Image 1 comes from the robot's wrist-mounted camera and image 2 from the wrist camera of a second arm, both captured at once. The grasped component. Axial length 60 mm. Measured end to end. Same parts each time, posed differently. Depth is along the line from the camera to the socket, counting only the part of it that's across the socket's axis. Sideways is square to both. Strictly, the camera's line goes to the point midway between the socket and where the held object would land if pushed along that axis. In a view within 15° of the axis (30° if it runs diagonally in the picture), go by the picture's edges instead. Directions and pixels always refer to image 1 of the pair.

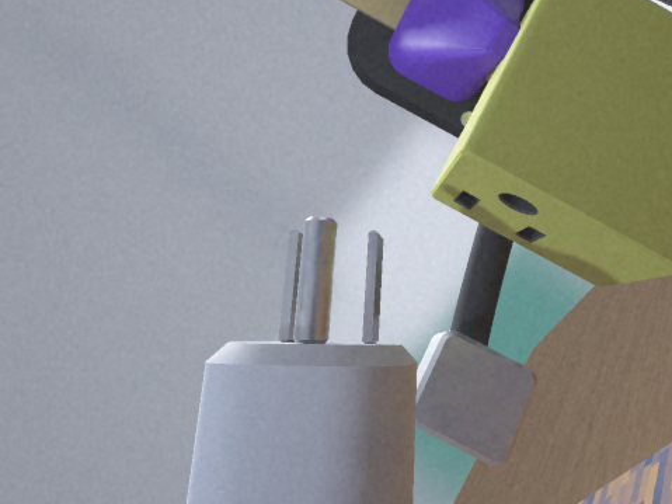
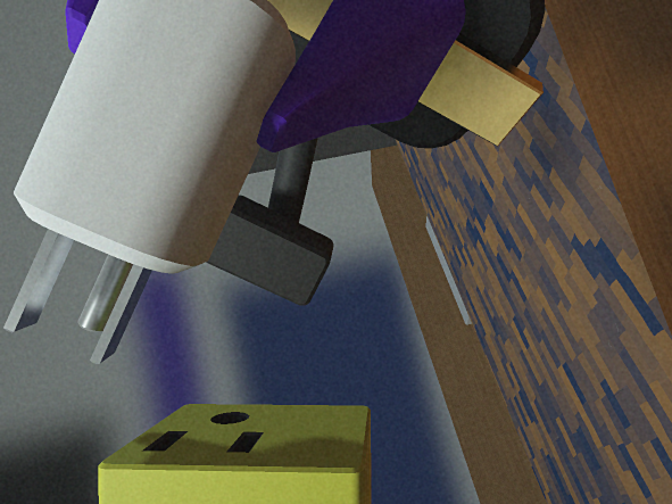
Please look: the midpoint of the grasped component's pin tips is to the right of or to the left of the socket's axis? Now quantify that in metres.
left, 0.0240 m
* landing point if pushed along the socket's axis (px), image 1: [379, 144]
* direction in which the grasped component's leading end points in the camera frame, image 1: [0.02, -0.96, 0.29]

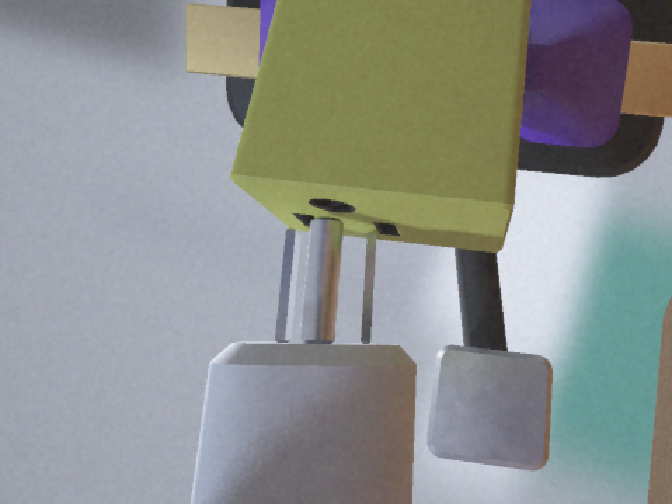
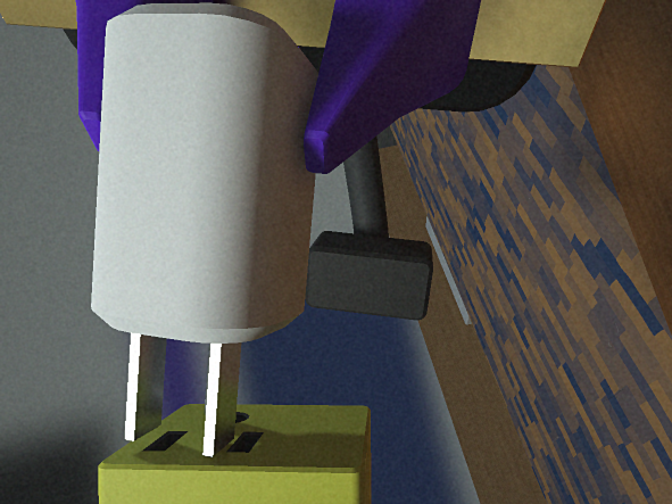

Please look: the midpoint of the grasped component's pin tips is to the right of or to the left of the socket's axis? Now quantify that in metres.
left, 0.0012 m
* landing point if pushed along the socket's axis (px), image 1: [332, 220]
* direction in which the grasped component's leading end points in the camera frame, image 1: [0.02, -0.96, 0.29]

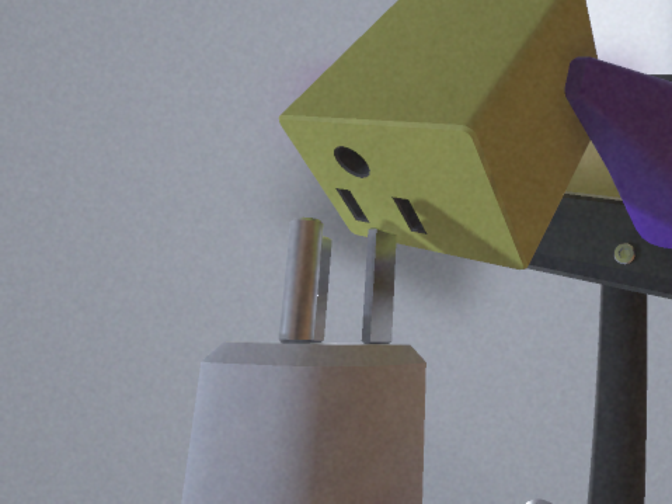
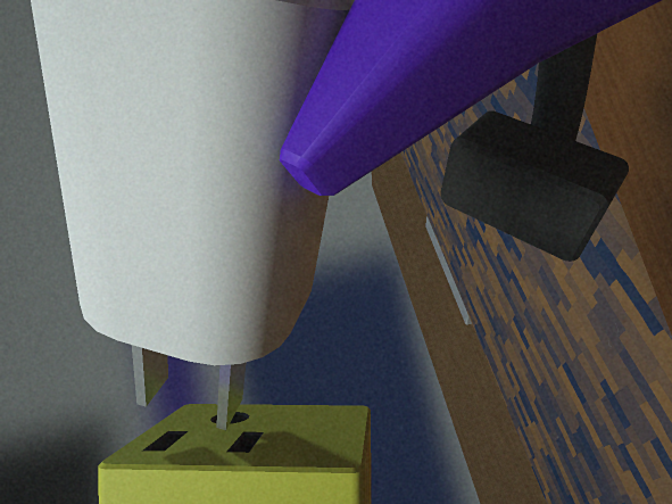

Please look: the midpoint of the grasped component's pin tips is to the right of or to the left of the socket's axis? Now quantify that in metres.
left, 0.0008 m
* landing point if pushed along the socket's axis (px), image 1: [360, 189]
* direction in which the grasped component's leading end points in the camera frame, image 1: [0.02, -0.96, 0.29]

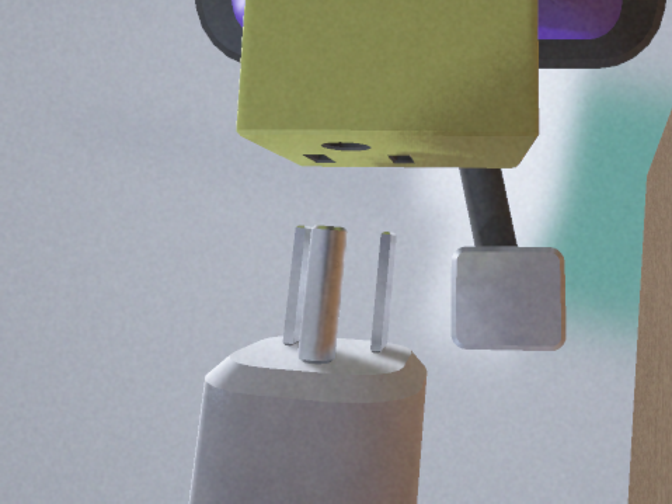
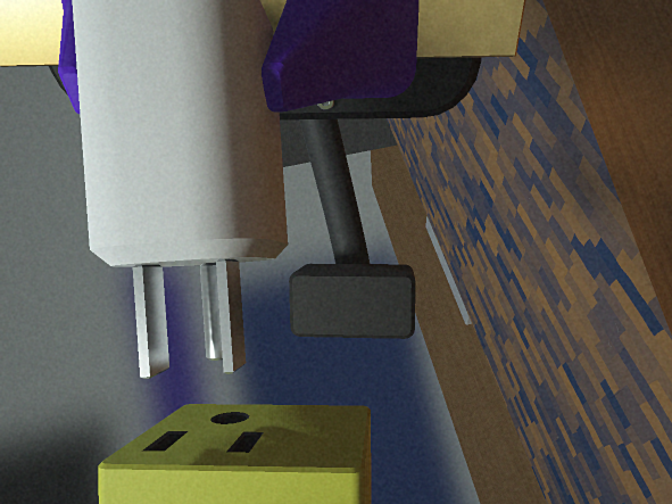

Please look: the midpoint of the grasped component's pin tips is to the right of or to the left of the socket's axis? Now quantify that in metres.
left, 0.0016 m
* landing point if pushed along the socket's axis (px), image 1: [343, 153]
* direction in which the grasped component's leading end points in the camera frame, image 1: [0.07, -0.99, 0.14]
